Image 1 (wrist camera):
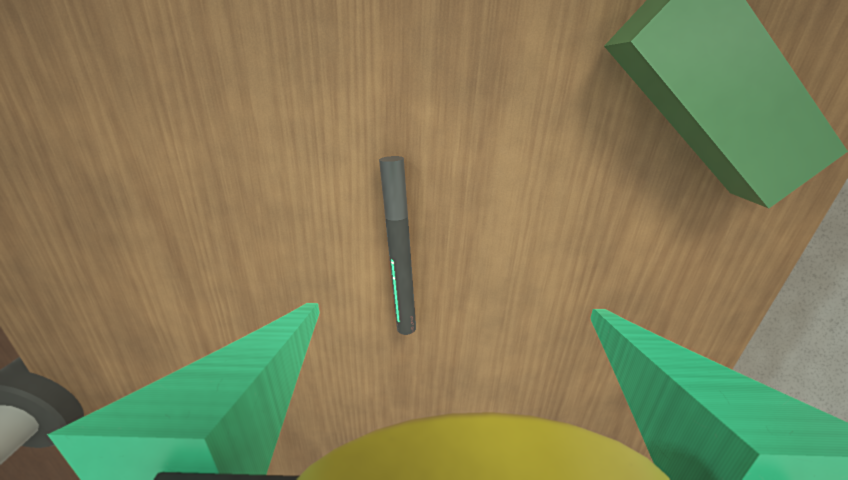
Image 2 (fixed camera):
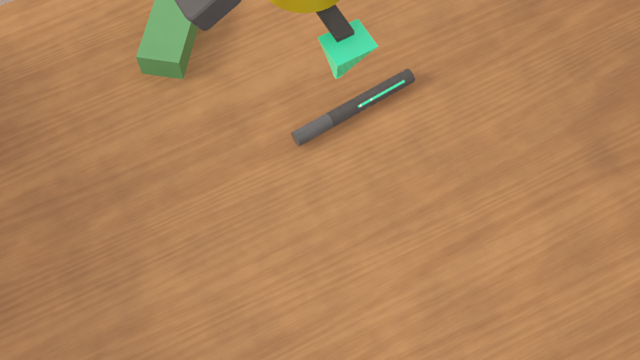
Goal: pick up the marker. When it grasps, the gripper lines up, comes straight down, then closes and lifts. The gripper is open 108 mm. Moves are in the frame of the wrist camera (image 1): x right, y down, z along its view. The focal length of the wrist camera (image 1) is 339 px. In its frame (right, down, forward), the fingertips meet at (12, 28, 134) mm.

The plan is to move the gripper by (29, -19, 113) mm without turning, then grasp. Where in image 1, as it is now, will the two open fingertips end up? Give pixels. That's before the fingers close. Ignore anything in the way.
(405, 250) and (553, 253)

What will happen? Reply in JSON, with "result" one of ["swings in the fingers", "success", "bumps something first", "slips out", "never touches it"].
{"result": "bumps something first"}
